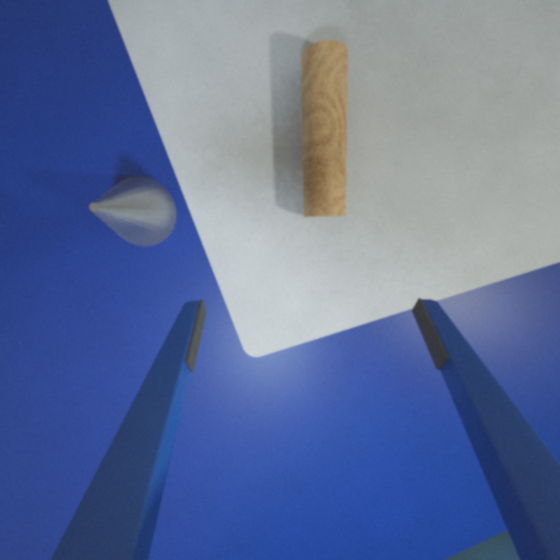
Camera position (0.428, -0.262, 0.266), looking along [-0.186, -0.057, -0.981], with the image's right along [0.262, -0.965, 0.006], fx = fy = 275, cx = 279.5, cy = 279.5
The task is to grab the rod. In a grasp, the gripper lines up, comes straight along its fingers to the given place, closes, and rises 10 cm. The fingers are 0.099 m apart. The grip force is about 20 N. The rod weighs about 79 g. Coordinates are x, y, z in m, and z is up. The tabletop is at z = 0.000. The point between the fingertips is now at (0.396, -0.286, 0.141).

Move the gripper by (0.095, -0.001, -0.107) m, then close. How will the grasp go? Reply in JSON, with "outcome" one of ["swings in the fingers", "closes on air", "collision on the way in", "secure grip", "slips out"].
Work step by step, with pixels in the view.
Open fingertips: (267, 155) and (393, 154)
Their height above the table: 0.035 m
Way in: clear.
The fingers overlap it by 0.006 m from their tips.
They meet a corner or a slope.
That's too steep for friction to hold.
Answer: {"outcome": "slips out"}

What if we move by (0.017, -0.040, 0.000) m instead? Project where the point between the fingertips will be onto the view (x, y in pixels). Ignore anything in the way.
(401, 293)

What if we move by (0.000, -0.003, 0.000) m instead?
(316, 306)

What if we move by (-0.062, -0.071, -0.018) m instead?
(391, 423)

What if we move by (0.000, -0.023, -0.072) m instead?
(328, 284)
